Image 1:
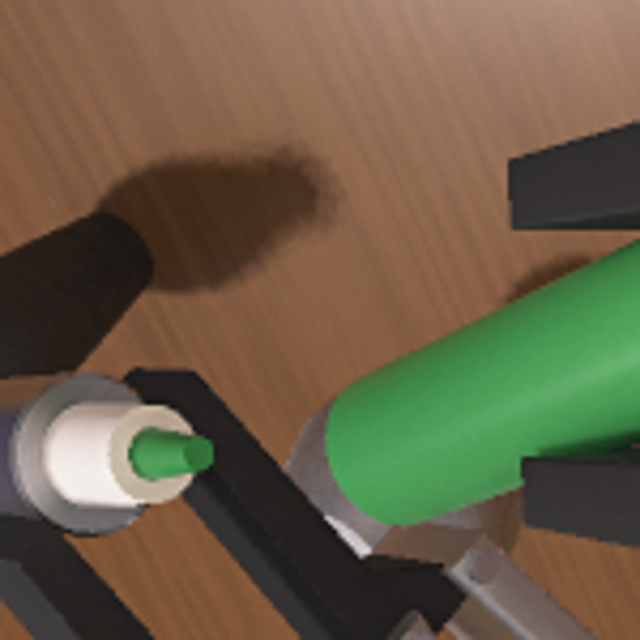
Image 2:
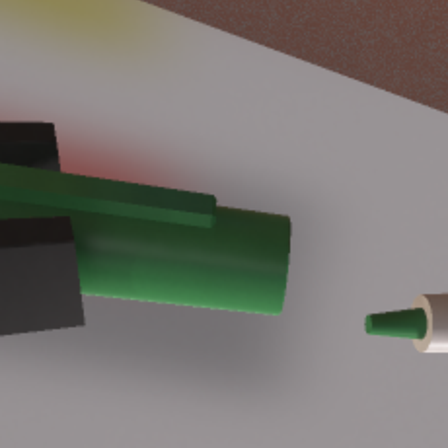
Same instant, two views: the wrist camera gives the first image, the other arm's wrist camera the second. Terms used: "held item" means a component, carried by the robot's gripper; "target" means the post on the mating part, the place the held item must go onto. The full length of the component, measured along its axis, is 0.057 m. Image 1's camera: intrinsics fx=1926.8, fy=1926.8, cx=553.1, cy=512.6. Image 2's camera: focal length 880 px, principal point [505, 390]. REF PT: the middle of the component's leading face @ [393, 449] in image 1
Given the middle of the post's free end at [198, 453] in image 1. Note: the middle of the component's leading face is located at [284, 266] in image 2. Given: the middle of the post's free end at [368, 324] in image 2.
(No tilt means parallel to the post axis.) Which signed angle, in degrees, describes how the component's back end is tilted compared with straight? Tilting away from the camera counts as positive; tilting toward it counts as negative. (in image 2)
+10°

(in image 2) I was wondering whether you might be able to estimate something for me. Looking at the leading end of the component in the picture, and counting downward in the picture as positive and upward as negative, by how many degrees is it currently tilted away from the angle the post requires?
+7°

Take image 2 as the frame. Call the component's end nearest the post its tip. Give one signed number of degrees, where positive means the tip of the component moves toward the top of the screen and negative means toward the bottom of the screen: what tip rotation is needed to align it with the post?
7

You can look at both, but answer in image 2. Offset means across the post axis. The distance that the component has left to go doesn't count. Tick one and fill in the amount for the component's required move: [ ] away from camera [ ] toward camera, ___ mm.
Away from camera, 8.6 mm

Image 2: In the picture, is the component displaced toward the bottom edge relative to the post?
No

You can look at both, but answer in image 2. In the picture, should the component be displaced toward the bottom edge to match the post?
Yes
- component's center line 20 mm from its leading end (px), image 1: [500, 403]
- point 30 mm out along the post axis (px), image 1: [350, 452]
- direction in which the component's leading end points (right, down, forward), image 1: [-0.58, 0.19, 0.79]
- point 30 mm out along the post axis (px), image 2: [198, 327]
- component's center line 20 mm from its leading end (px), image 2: [155, 249]
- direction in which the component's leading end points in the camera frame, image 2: [0.94, 0.08, 0.33]
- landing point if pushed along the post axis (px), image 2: [384, 267]
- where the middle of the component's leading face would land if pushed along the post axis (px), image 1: [305, 450]

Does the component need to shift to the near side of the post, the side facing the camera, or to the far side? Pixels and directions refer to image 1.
near
